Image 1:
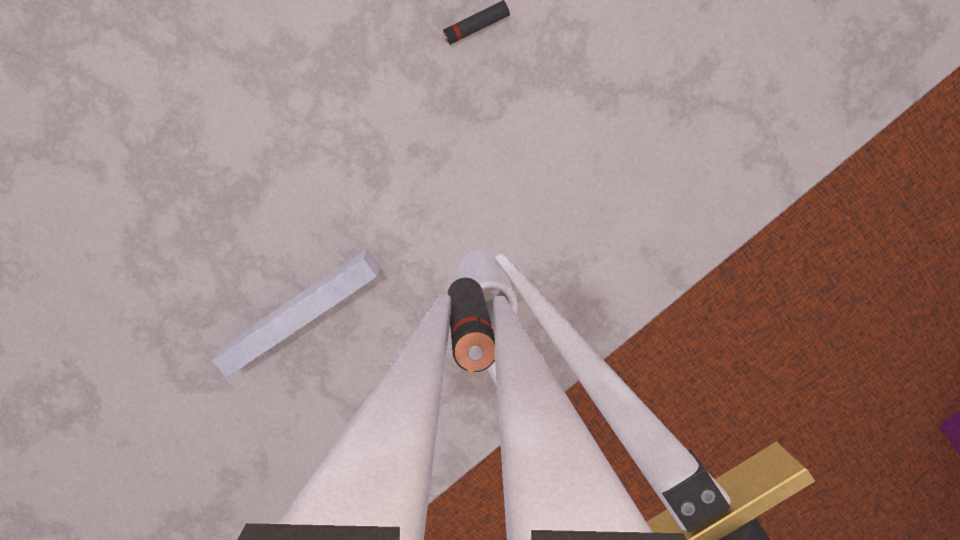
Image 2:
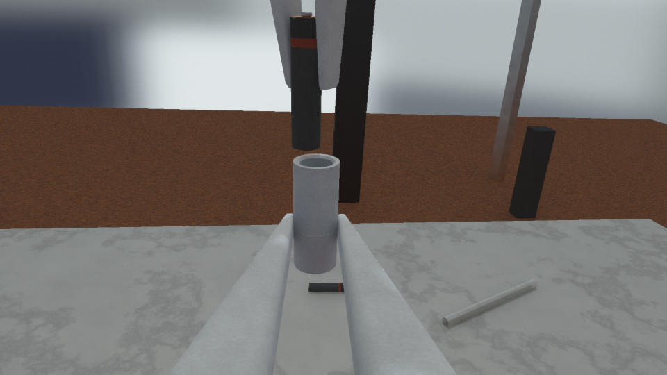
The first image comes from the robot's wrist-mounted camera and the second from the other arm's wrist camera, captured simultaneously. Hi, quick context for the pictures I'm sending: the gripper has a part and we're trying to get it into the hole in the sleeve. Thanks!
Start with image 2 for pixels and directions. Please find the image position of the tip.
(306, 146)

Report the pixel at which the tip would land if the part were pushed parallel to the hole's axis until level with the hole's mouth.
(306, 153)

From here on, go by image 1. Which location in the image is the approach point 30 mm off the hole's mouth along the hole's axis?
(501, 344)

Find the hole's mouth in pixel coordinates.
(490, 307)

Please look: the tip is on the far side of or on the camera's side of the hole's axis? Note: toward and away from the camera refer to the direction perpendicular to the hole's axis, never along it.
Camera's side

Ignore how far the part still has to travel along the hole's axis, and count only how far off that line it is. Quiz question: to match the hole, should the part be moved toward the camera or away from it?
Away from it

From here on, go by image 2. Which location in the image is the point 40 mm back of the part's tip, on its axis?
(306, 29)

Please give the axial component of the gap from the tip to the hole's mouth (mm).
2.3 mm

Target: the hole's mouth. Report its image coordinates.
(316, 160)

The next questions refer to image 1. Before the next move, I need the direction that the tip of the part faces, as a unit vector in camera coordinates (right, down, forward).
[-0.08, -0.26, 0.96]

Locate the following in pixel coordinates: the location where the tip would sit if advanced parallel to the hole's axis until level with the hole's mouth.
(464, 291)

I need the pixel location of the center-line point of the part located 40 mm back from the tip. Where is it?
(474, 345)

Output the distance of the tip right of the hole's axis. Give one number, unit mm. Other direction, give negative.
-6.6

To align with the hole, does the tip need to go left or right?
Right

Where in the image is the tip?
(465, 294)

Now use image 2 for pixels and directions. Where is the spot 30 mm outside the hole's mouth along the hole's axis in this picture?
(317, 71)
